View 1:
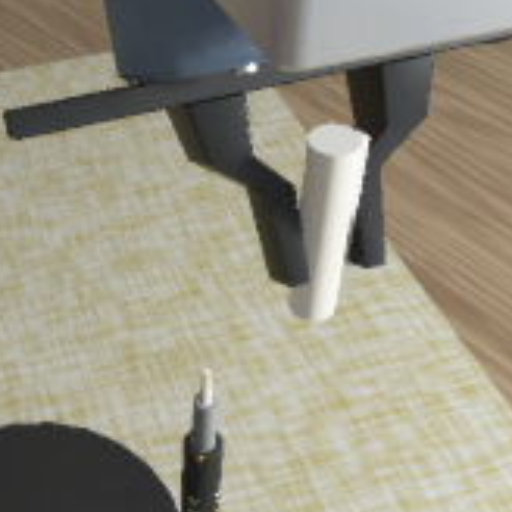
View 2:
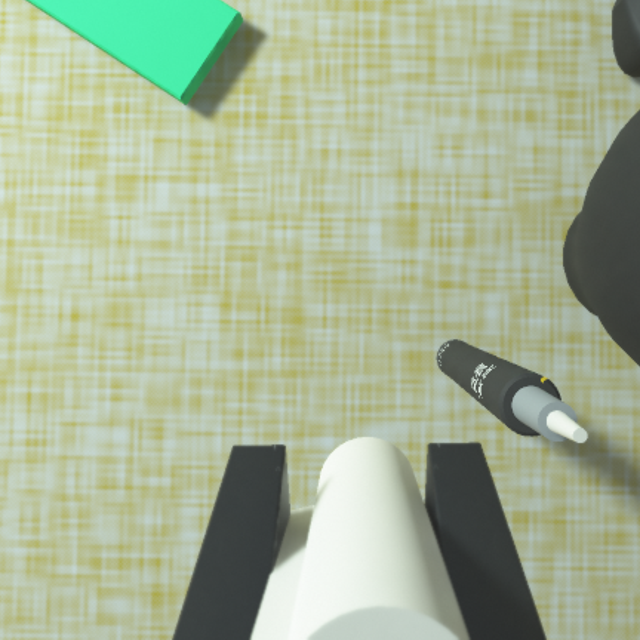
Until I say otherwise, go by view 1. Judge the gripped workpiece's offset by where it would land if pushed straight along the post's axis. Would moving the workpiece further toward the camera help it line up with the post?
Yes
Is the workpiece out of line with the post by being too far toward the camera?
No
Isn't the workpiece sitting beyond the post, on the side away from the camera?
Yes
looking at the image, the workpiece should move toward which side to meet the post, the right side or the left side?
the left side
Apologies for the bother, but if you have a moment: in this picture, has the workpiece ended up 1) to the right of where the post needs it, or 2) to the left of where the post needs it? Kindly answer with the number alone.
1
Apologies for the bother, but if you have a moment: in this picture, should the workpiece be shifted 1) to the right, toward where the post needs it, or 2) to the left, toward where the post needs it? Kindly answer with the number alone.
2
